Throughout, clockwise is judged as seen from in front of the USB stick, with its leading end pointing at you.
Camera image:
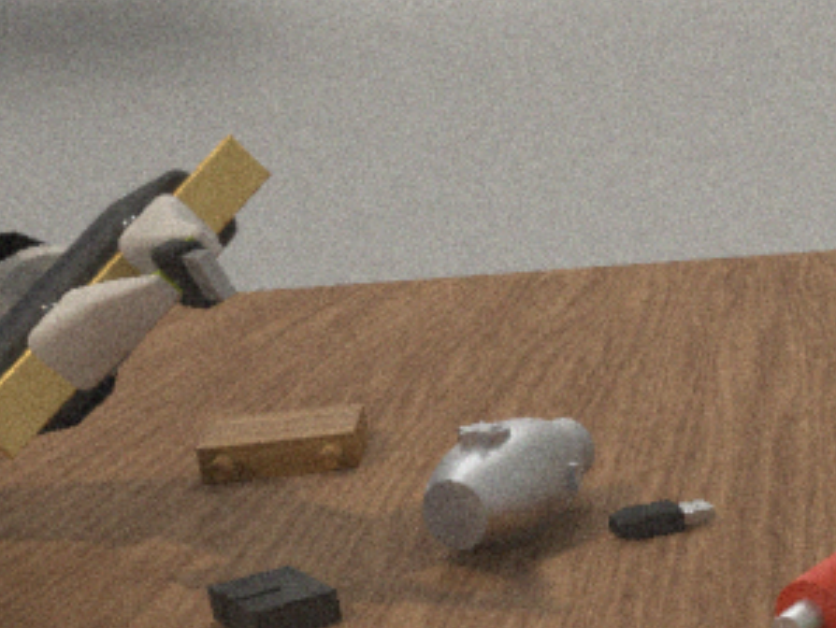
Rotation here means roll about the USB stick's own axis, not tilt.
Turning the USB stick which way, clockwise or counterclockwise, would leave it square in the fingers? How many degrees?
Counterclockwise, 16°
